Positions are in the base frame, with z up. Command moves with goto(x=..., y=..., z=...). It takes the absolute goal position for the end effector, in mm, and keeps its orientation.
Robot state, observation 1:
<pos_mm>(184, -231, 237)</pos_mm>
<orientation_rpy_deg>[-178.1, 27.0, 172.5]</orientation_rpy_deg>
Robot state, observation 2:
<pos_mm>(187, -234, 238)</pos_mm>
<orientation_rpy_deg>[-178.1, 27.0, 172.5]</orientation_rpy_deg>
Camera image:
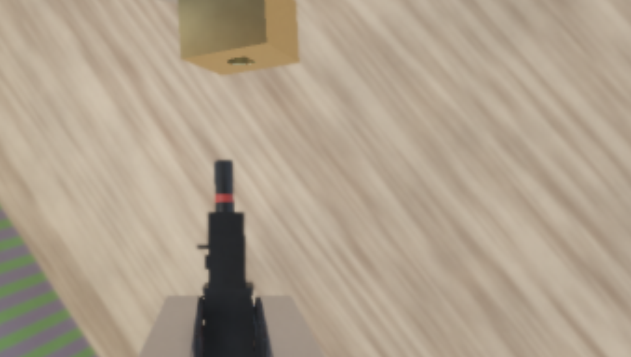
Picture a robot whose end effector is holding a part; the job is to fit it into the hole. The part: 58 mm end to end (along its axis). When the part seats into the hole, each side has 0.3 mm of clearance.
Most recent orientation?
[-178.1, 27.0, 172.5]
